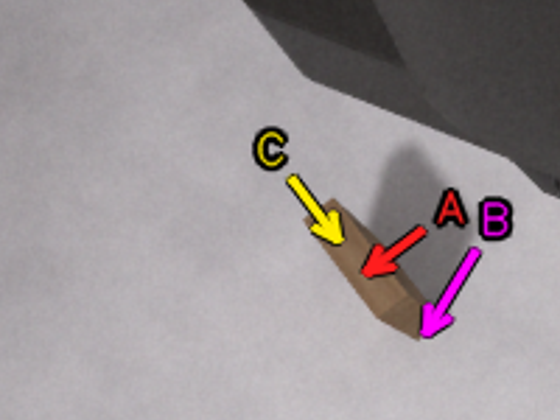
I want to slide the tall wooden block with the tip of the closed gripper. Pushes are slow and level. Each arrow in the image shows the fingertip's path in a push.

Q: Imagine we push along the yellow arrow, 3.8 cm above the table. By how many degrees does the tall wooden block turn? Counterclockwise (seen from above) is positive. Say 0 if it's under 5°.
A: 0
